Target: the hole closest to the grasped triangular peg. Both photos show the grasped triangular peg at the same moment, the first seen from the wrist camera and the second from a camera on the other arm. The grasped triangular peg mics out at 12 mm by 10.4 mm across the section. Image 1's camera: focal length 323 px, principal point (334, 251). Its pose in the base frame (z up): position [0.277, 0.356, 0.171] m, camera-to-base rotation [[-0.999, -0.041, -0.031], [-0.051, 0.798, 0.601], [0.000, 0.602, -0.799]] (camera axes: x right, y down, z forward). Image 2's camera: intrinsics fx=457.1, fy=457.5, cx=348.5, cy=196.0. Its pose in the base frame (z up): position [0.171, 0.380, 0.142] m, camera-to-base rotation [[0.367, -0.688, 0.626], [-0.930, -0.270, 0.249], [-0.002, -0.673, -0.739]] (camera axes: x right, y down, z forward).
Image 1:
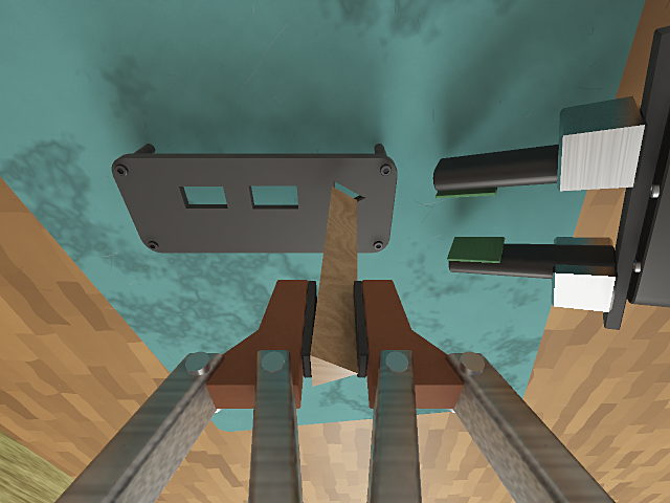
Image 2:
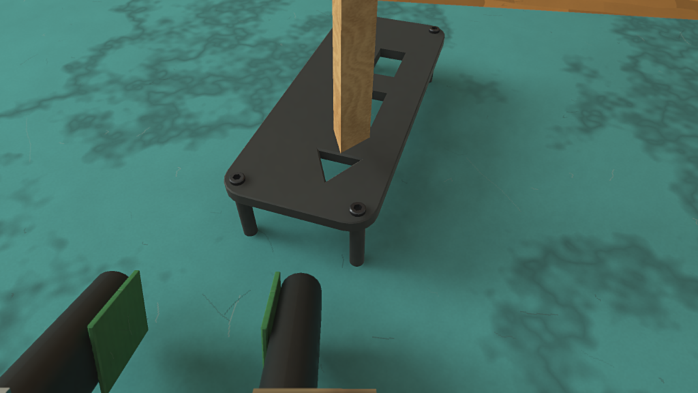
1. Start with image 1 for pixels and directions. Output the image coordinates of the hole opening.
(344, 197)
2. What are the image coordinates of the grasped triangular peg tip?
(340, 199)
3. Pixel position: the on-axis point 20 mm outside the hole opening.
(345, 221)
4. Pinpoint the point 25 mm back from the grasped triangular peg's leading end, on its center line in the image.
(337, 232)
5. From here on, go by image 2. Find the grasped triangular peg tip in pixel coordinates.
(348, 139)
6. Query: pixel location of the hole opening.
(335, 162)
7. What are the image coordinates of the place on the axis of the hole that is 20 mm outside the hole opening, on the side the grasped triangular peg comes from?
(333, 112)
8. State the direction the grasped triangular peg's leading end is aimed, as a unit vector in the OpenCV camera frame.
[-0.01, 0.71, 0.71]
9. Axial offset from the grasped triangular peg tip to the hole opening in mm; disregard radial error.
9 mm
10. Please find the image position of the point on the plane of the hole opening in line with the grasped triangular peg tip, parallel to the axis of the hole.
(348, 160)
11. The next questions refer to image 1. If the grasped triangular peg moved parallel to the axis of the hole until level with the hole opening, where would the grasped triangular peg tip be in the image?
(340, 190)
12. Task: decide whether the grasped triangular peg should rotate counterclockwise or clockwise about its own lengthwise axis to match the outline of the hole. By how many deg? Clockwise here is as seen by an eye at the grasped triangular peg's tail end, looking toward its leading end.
0.0°
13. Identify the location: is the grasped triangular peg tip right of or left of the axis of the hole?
Left
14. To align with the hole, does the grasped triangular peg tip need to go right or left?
Right
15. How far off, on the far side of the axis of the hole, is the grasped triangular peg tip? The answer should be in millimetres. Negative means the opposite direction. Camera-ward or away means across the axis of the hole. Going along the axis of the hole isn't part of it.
-4
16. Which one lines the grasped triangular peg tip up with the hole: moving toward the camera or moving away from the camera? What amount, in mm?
4 mm away
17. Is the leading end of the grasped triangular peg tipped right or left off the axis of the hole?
Right
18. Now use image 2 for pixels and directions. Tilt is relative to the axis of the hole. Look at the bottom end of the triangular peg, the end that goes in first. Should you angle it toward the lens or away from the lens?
away
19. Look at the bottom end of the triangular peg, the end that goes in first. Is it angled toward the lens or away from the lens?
toward
